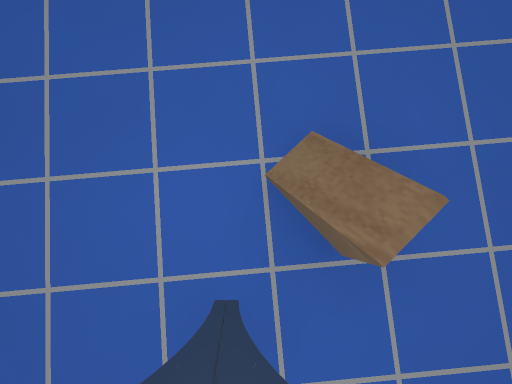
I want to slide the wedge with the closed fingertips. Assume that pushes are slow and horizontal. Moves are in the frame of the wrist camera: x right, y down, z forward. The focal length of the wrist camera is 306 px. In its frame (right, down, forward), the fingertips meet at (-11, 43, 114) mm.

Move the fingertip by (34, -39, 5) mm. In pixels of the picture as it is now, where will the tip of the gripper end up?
(314, 202)

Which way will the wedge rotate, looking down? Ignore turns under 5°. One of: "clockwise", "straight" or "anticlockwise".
clockwise

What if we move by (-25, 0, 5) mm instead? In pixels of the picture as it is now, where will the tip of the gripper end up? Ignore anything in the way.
(165, 302)
